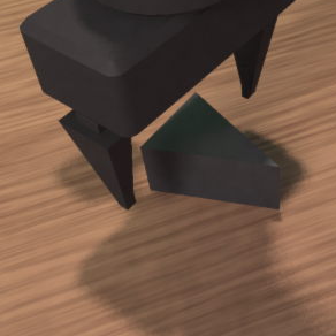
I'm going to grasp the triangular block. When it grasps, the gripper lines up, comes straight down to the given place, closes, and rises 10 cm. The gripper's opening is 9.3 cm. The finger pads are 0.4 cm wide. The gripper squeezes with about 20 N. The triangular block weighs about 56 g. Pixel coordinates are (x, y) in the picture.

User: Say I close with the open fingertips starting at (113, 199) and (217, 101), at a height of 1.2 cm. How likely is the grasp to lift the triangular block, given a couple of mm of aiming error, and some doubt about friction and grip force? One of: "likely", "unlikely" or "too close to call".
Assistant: too close to call
